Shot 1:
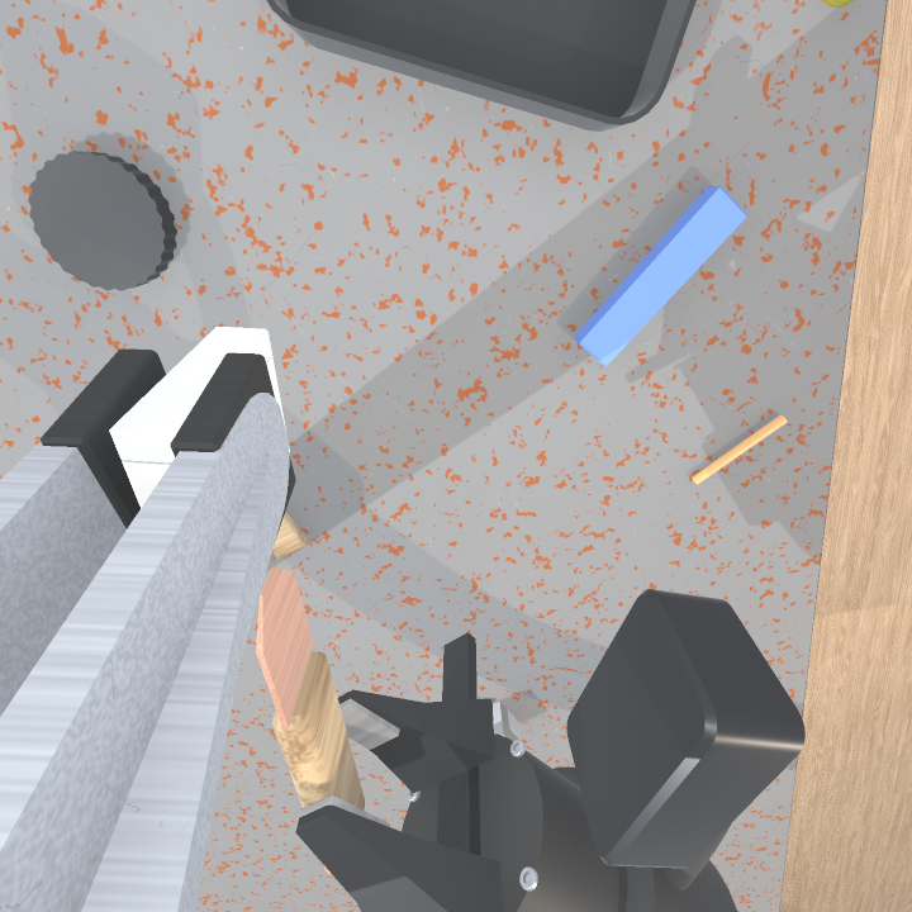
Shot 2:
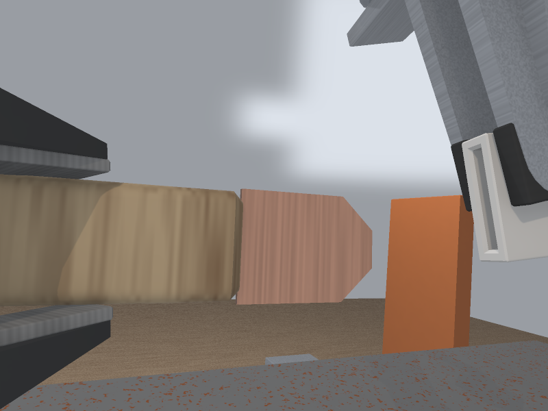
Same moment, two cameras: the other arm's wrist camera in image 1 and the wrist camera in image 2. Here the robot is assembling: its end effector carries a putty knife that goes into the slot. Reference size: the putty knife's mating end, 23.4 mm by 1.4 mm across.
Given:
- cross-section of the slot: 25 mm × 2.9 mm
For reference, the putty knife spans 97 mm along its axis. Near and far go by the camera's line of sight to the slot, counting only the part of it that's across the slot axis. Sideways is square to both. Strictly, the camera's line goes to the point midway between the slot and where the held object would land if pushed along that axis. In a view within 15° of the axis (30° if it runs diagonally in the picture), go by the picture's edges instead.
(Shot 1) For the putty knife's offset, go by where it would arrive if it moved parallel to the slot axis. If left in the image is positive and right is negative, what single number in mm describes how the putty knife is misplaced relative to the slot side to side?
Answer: -1.8 mm
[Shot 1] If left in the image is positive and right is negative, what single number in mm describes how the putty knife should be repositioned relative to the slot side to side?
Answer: +1.8 mm
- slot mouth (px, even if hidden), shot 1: [236, 504]
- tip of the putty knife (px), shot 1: [267, 580]
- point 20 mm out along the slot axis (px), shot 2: [409, 204]
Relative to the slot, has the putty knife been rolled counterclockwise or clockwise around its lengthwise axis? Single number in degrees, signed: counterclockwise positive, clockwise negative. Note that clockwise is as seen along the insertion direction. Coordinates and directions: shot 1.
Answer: -3.2
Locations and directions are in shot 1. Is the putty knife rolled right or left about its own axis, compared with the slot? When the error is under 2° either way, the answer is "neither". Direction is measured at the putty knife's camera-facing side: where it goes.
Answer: right
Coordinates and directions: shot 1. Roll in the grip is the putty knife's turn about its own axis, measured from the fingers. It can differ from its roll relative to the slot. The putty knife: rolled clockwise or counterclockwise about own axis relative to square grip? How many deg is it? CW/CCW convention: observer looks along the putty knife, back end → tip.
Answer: 0.6° clockwise
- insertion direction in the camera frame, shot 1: [0.03, -0.81, -0.58]
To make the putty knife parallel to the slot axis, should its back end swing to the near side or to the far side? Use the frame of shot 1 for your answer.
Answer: far side
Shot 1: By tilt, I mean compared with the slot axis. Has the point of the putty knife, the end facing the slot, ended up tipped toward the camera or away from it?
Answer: Away from it
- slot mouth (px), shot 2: [482, 198]
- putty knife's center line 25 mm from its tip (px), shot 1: [293, 663]
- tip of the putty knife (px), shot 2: [371, 249]
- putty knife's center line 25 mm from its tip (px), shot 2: [268, 246]
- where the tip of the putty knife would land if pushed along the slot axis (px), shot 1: [239, 468]
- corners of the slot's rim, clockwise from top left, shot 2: [470, 150], [478, 147], [495, 250], [485, 250]
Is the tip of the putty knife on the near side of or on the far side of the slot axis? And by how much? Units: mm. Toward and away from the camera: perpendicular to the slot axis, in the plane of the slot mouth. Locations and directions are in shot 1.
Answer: 9.7 mm to the far side
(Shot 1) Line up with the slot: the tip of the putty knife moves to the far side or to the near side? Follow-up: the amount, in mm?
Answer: 9.7 mm to the near side
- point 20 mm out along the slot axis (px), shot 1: [258, 586]
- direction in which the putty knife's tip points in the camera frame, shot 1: [-0.07, -0.88, -0.47]
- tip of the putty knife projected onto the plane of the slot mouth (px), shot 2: [478, 237]
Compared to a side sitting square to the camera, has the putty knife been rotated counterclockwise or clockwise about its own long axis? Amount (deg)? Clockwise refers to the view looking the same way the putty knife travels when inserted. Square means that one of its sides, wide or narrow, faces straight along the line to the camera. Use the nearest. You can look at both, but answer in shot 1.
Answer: 27.3° counterclockwise
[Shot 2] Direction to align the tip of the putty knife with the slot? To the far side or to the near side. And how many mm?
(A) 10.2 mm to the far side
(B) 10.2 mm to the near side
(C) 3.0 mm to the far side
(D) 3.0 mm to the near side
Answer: D
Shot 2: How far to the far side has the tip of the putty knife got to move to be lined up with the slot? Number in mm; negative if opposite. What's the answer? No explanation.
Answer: -3.0
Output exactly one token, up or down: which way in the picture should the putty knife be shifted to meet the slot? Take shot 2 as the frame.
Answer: up
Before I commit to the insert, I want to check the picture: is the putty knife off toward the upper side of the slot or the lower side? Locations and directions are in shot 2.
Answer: It's off toward the lower side in the picture.
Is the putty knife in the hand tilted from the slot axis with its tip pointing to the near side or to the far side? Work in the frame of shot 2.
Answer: far side
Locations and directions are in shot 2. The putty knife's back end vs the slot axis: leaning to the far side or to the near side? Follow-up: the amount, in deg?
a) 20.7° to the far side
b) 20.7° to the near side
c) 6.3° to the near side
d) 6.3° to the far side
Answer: c
